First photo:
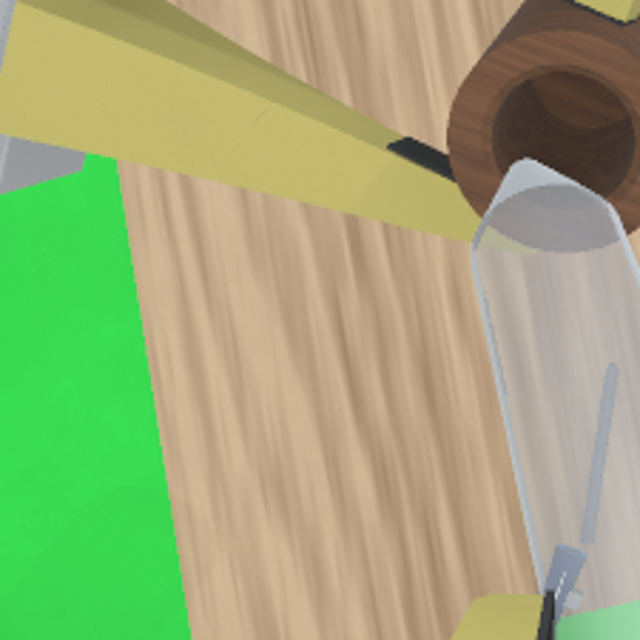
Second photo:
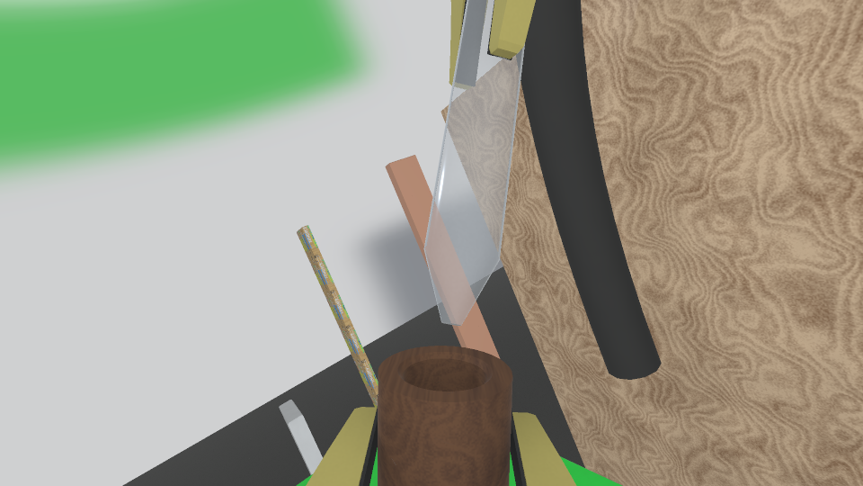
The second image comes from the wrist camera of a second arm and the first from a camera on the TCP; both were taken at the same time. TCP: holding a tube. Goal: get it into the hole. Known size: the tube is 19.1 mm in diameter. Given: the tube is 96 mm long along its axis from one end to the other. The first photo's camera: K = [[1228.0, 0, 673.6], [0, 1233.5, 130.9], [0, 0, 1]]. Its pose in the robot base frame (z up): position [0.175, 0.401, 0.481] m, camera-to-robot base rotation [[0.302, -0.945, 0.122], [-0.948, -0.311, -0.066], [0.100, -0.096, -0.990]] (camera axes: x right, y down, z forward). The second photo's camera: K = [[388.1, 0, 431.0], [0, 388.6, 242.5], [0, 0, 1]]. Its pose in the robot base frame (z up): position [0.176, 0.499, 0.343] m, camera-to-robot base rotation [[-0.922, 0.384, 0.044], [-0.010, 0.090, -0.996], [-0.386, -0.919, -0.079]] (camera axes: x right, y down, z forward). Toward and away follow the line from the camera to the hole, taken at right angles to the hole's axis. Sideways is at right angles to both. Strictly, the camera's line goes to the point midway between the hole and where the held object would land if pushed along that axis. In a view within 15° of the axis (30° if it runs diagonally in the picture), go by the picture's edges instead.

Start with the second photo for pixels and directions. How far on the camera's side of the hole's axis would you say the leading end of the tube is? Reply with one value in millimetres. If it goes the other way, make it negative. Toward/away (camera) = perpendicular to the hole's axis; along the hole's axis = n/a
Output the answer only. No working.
3.2
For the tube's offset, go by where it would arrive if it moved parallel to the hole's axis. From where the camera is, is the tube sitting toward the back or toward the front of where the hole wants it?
front
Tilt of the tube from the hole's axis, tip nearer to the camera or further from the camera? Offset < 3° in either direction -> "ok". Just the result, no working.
nearer
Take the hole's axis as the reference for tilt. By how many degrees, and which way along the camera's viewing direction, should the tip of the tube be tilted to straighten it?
21° away from the camera
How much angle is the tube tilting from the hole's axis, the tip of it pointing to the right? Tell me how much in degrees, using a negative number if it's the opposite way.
-7
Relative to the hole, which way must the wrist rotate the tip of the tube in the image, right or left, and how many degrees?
Right, 7 degrees
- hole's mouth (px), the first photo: x=562, y=144
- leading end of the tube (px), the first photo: x=525, y=174
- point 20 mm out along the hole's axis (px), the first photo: x=544, y=192
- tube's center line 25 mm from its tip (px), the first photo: x=560, y=289
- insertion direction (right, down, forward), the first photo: [0.03, -0.29, 0.96]
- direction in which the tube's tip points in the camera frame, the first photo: [-0.26, -0.51, 0.82]
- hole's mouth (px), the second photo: x=444, y=369
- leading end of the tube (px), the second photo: x=451, y=324
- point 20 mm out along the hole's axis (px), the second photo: x=446, y=290
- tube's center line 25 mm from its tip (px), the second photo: x=465, y=226
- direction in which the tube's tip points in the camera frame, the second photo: [-0.16, 0.95, -0.27]
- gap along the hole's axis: 12.6 mm
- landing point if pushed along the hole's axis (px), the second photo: x=450, y=374
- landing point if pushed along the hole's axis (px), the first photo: x=538, y=145
